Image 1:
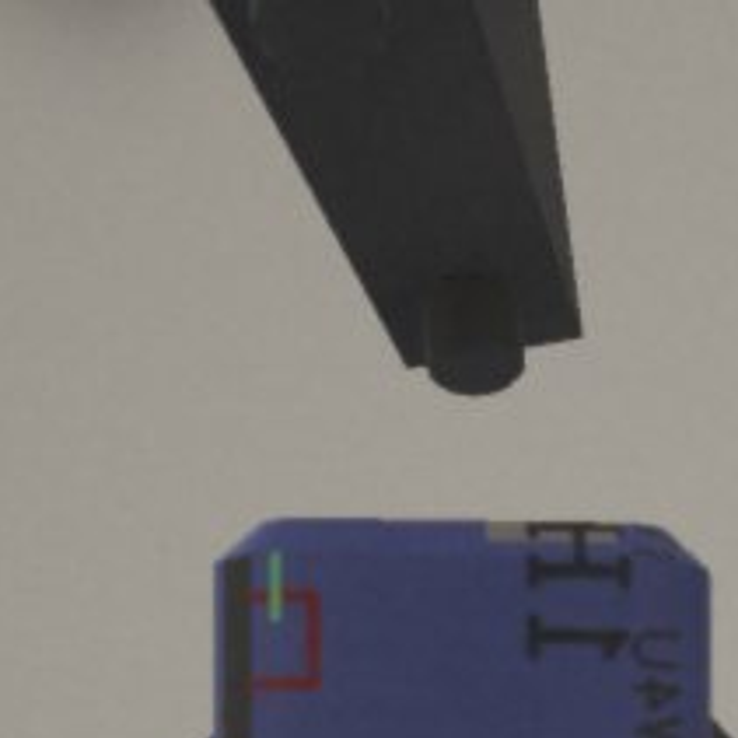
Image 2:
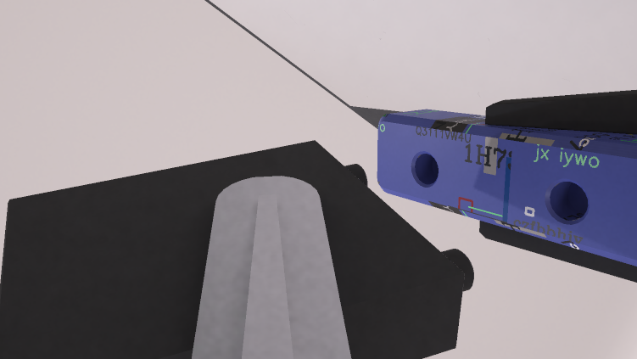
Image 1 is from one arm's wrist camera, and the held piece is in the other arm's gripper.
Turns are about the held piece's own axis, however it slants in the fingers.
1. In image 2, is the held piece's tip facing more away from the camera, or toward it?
away
